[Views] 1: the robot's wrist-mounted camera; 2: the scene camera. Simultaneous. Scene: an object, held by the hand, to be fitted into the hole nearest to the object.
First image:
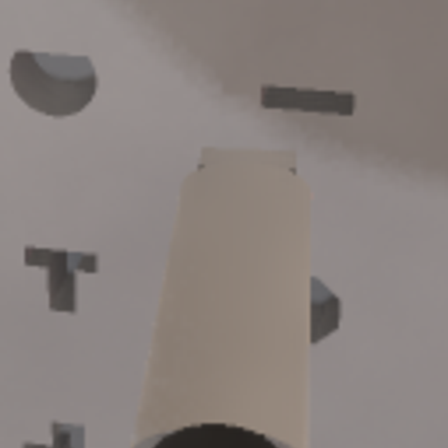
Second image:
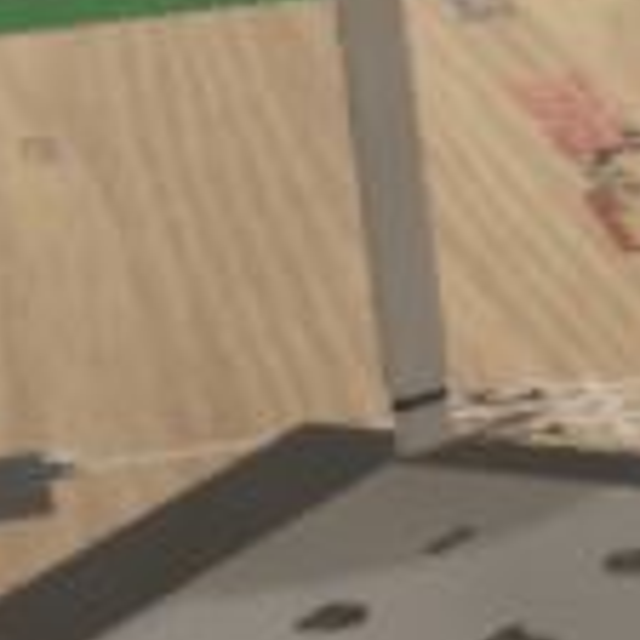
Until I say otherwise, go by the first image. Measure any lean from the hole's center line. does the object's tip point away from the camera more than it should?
yes
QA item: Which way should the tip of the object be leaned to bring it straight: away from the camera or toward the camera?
The tip should be leaned 9° toward the camera.
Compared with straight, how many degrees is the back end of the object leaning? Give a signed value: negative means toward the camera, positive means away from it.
-9°
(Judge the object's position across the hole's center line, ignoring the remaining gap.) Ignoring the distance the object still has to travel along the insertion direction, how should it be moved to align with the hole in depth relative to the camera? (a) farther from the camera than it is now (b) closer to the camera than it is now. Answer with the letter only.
b
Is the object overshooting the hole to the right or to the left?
left
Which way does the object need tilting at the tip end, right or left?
Right
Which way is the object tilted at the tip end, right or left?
Left
